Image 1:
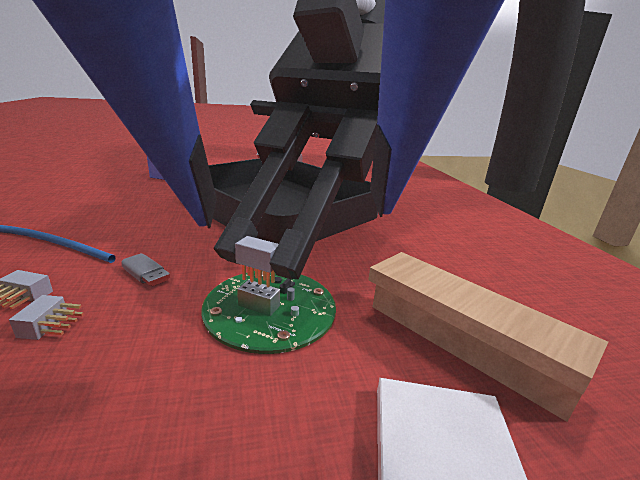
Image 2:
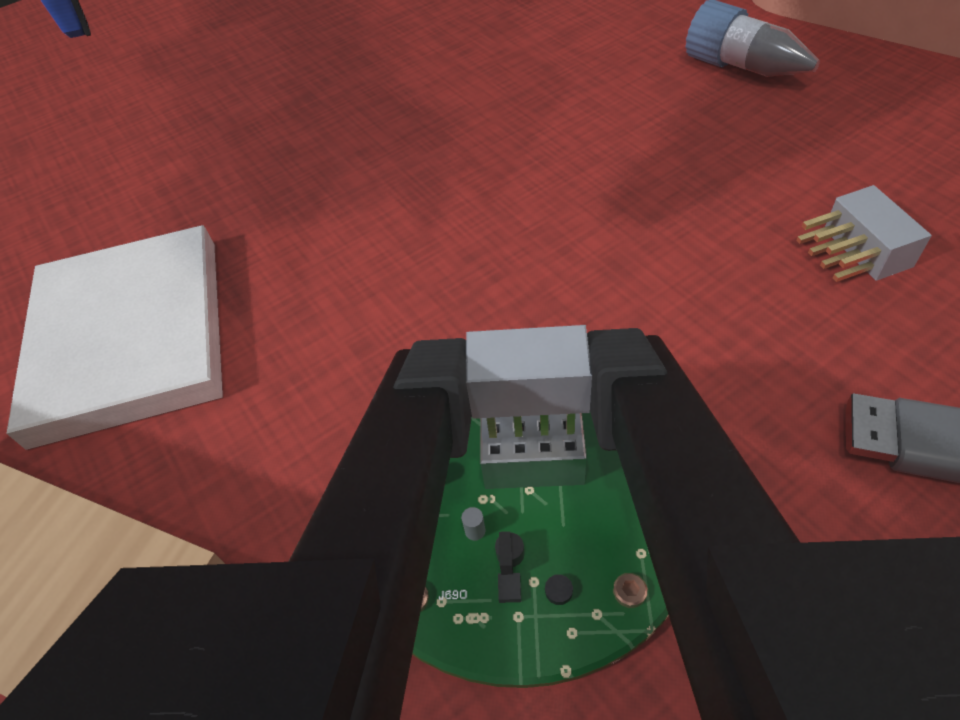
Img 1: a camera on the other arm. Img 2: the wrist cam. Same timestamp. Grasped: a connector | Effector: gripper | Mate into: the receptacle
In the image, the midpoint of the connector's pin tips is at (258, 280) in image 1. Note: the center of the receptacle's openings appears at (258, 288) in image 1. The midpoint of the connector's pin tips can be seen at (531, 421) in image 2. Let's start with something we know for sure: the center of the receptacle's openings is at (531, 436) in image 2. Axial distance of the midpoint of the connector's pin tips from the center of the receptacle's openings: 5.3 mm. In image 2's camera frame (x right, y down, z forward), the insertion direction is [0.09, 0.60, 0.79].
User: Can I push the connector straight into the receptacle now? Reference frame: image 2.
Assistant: Yes. It's lined up and straight, so push it straight in.
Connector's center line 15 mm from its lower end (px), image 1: (258, 256)
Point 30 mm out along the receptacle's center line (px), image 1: (258, 240)
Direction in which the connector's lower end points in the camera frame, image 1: [-0.06, 0.90, 0.43]
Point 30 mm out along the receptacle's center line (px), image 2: (526, 346)
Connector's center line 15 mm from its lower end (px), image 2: (528, 378)
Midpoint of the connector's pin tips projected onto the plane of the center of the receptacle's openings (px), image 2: (531, 435)
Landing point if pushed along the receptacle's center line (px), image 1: (258, 288)
